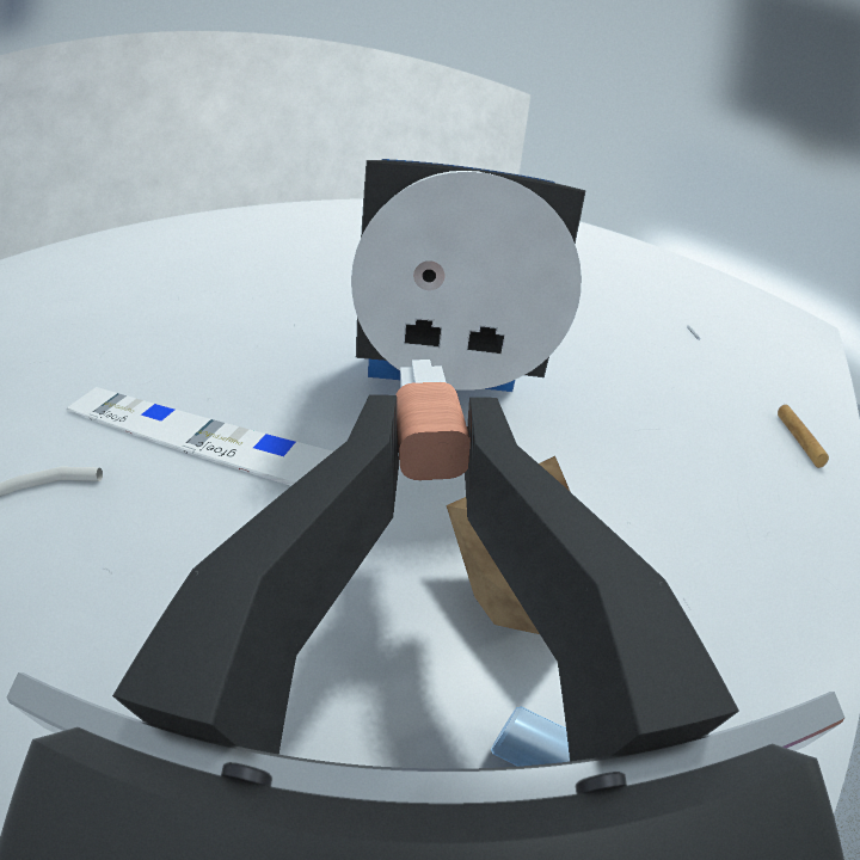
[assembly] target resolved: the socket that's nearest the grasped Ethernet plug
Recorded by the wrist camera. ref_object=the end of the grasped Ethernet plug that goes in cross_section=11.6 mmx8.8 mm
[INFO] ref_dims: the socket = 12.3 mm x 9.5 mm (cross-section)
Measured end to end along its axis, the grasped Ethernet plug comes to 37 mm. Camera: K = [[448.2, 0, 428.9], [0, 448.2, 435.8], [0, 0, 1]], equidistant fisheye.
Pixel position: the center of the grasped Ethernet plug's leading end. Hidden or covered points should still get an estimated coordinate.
(420, 376)
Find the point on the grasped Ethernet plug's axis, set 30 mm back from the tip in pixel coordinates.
(432, 438)
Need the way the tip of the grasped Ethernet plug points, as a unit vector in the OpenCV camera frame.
[-0.10, -0.58, 0.81]
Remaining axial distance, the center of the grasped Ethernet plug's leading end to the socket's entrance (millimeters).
33 mm
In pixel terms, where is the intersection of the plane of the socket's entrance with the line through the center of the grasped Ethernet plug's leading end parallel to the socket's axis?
(424, 333)
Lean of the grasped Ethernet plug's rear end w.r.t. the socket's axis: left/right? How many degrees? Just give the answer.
right, 7°
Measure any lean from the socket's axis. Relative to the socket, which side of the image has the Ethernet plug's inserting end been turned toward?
Left
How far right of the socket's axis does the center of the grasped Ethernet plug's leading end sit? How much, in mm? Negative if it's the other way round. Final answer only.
0
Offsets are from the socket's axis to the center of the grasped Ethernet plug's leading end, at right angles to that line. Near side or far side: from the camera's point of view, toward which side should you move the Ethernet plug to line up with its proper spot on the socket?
Far side
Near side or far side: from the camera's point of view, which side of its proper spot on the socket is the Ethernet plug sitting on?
Near side
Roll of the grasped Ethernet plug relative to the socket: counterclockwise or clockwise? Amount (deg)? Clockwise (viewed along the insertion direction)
counterclockwise, 5°
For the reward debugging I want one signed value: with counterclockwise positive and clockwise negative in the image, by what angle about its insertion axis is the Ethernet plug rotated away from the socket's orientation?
5°
